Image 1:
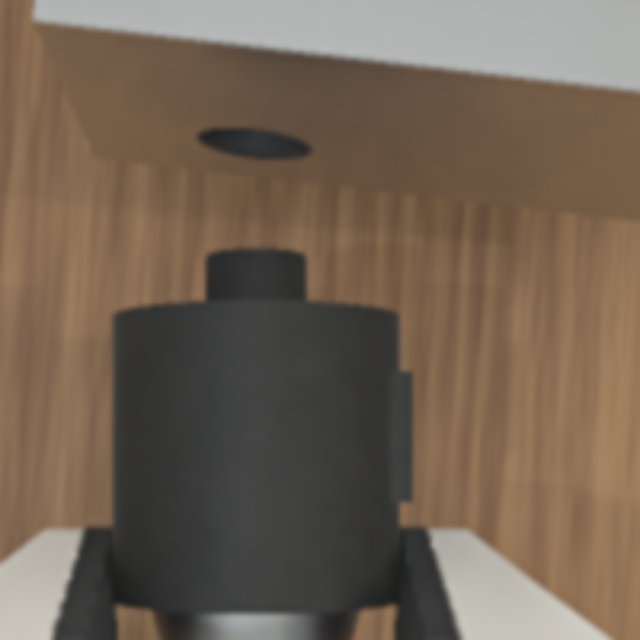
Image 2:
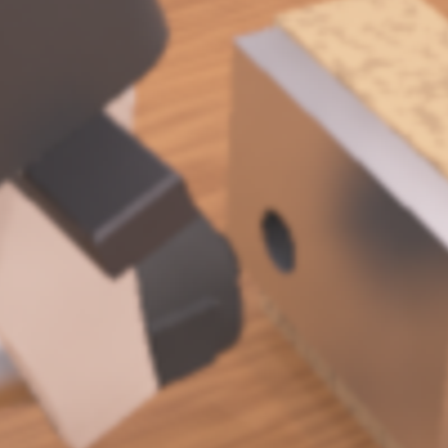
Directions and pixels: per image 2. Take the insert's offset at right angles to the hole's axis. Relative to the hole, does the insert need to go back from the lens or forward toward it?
Back from the lens, 1.8 mm.

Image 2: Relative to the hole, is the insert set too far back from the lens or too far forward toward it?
Too far forward toward the lens, 1.8 mm.

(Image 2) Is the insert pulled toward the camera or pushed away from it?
pulled

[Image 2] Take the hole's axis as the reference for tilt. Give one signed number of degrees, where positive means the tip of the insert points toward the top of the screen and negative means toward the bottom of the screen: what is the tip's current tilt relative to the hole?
5.7

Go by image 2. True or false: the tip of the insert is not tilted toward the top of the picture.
False

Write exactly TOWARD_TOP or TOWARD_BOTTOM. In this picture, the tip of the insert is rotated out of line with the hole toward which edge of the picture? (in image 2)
TOWARD_TOP

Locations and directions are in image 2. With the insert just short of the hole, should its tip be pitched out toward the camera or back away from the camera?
Out toward the camera

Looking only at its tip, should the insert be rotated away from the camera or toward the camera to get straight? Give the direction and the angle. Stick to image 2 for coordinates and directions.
Toward the camera, 3.8°
